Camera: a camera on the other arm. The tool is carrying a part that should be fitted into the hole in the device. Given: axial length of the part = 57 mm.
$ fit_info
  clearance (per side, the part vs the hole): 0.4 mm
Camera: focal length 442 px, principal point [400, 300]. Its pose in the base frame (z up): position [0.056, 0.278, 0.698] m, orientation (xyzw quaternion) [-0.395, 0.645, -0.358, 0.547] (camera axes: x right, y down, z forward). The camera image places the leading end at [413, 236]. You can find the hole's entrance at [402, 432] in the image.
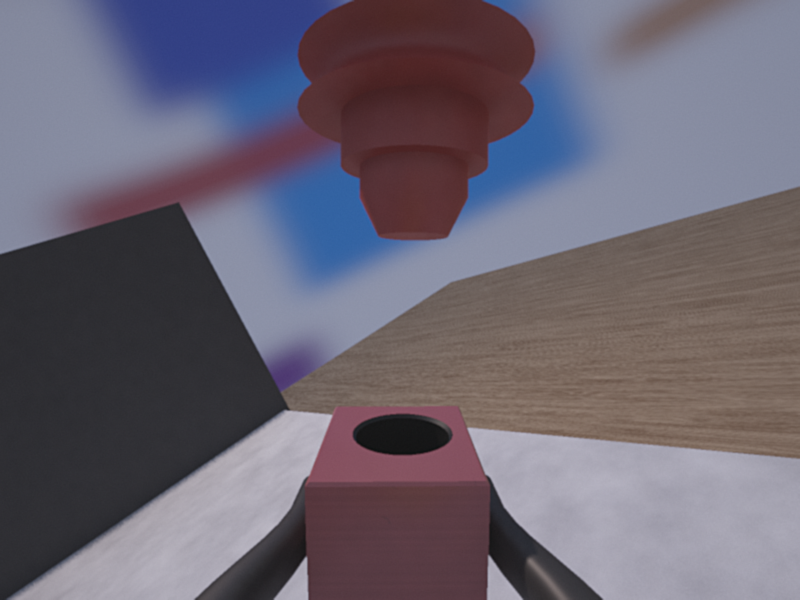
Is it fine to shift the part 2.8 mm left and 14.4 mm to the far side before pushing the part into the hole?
Not yet. Tilt the part's rear end 5° to the near side, pivoting on its leading end. Then make that move, and guide it straight in.
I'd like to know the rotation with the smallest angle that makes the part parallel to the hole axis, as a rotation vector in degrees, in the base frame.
[-1, -5, -2]
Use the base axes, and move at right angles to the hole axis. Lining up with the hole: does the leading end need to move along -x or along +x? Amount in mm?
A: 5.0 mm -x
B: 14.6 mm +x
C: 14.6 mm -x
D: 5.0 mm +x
B
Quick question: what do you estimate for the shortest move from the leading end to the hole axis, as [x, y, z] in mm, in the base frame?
[14.6, 1.1, 0.5]
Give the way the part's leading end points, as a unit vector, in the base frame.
[-0.09, 0.44, -0.89]
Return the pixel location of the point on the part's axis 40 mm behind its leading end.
[415, 66]
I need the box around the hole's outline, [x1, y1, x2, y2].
[355, 414, 449, 453]
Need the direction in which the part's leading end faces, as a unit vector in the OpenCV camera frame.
[-0.01, 1.00, 0.03]
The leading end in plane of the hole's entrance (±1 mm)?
No
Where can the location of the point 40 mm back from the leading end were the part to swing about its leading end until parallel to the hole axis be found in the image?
[413, 58]
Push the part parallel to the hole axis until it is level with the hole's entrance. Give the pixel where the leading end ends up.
[412, 456]
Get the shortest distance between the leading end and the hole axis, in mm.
14.7 mm
